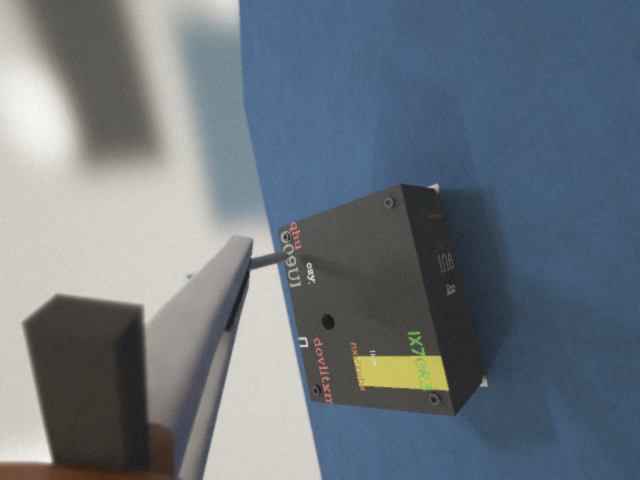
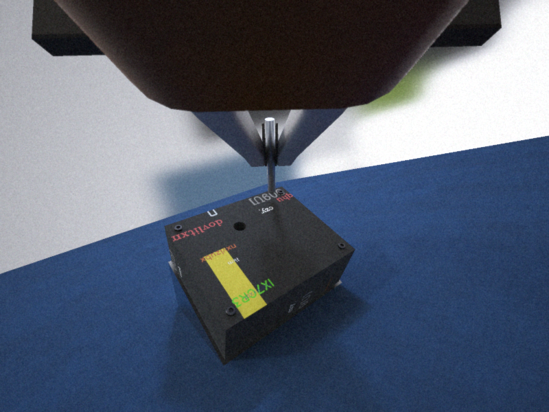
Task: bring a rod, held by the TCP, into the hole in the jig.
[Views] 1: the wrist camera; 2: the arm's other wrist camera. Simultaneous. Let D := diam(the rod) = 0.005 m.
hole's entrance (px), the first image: (328, 322)
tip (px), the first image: (286, 255)
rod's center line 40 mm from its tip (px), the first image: (203, 276)
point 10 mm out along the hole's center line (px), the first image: (312, 327)
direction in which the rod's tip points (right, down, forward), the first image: [0.71, -0.17, 0.68]
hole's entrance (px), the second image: (239, 226)
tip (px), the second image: (271, 193)
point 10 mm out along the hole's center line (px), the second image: (240, 212)
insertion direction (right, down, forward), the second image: [-0.13, 0.75, 0.65]
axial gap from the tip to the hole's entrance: 3 mm
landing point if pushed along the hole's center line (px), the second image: (271, 196)
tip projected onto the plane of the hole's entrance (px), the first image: (291, 254)
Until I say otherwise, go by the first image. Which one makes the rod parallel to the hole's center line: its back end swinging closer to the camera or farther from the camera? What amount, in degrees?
closer, 8 degrees
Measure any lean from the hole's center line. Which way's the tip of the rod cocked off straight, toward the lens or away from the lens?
Toward
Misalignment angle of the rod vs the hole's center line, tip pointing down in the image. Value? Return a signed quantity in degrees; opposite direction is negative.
-5
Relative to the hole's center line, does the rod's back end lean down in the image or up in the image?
down
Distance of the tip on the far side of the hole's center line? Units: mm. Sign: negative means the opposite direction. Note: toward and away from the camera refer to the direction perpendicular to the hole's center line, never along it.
12
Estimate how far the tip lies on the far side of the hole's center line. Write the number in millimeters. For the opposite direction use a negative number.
12
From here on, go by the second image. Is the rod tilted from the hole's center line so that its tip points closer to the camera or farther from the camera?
closer
